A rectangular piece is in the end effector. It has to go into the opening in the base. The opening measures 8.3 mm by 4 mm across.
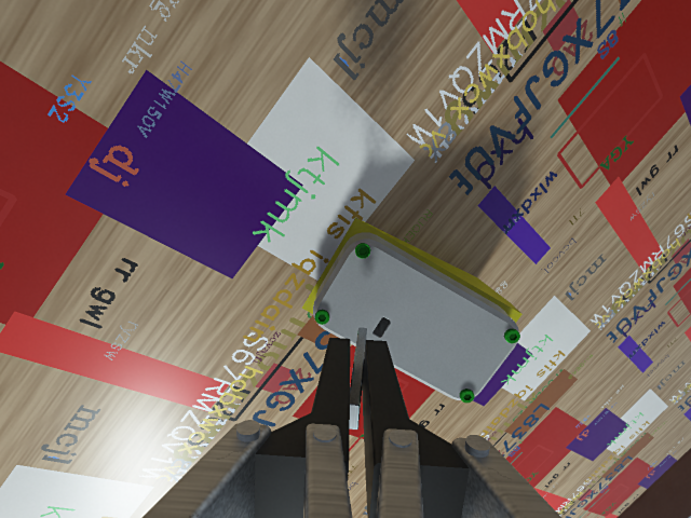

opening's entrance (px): [381, 327]
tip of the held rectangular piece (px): [362, 336]
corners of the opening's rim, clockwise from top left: [382, 316], [391, 321], [380, 337], [372, 333]
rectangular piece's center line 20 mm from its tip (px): [359, 363]
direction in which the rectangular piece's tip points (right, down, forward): [0.10, -0.25, 0.96]
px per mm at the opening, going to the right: 2.5
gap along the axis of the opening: 11.5 mm
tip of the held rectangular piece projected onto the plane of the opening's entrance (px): [361, 324]
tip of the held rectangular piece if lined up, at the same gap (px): [383, 340]
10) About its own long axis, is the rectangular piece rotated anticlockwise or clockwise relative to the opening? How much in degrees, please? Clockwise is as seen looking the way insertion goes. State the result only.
27 degrees anticlockwise
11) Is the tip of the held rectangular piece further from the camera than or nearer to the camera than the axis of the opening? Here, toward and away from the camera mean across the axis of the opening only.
nearer
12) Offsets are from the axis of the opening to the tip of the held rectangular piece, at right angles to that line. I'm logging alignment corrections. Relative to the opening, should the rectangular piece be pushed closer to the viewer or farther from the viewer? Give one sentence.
It should be pushed farther from the viewer.
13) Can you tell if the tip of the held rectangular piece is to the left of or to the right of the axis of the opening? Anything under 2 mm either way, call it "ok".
left
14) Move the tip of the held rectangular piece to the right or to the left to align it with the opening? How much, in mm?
7.9 mm right
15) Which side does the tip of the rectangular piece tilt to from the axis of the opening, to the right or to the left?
right
